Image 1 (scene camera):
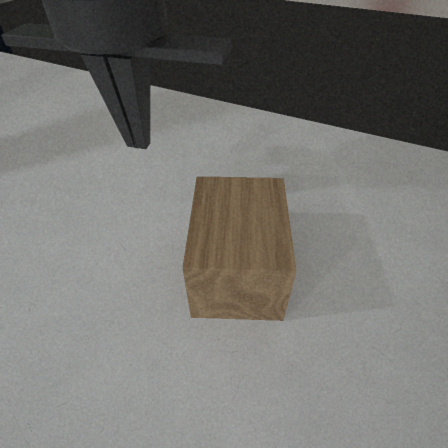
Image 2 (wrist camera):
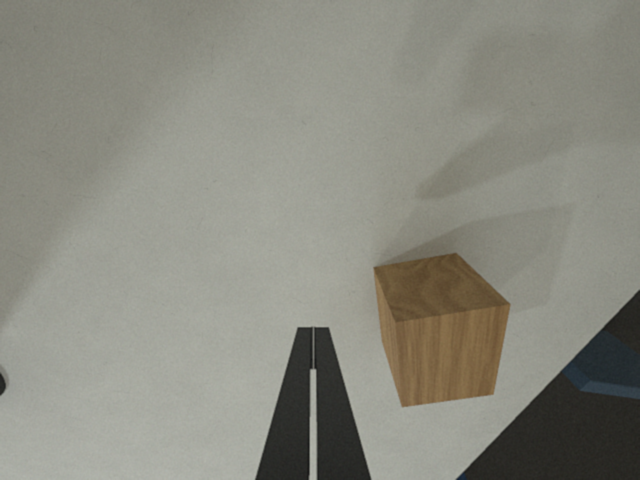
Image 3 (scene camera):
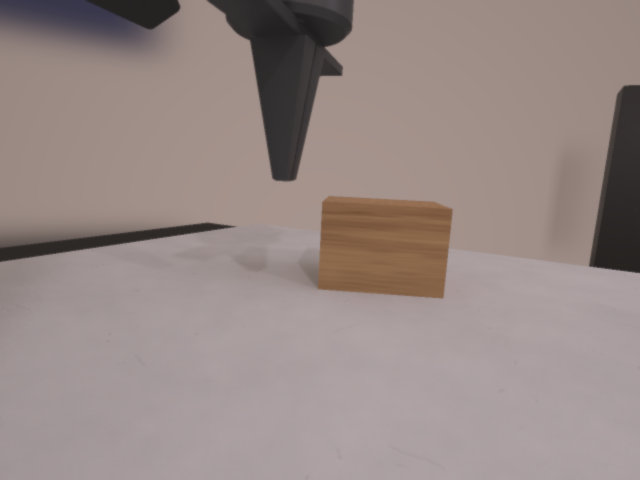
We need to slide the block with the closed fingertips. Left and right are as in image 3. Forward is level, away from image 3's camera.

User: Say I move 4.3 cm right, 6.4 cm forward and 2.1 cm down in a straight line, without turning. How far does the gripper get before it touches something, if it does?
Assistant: About 4.9 cm
